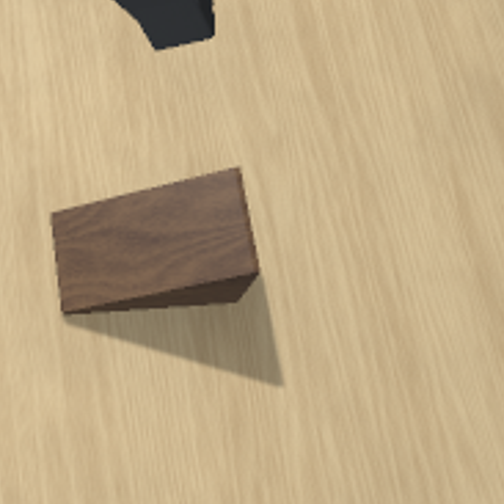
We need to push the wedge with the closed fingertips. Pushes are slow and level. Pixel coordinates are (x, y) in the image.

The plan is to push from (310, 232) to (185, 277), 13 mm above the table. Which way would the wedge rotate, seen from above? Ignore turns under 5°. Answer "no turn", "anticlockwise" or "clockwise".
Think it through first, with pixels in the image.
In the image, it goes mostly left.
The center of mass is at (171, 246). Projected to the push's height, it's at (172, 242).
The push's line passes below the center of mass.
Pushing left, below the center of mass, turns it clockwise.
Answer: clockwise
